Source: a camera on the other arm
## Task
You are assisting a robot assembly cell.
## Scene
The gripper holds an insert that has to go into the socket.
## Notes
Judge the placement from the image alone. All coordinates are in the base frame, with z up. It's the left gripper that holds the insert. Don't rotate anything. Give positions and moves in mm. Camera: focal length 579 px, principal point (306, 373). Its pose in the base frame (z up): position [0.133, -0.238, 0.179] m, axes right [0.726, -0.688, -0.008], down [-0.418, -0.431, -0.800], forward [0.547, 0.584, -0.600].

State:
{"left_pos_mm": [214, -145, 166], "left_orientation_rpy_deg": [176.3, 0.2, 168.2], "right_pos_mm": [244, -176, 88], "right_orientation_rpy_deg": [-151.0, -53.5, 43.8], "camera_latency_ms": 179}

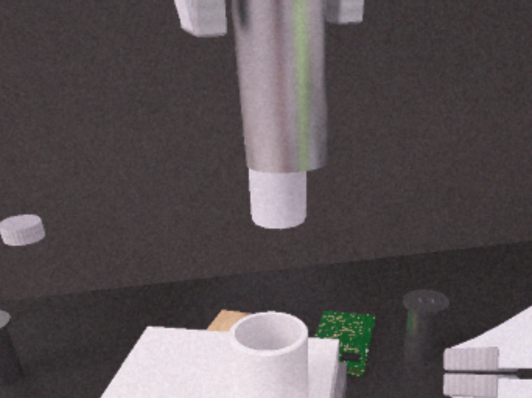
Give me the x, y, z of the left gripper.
[214, -145, 166]
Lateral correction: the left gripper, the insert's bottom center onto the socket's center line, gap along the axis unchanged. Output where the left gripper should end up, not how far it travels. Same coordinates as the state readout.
[213, -137, 166]
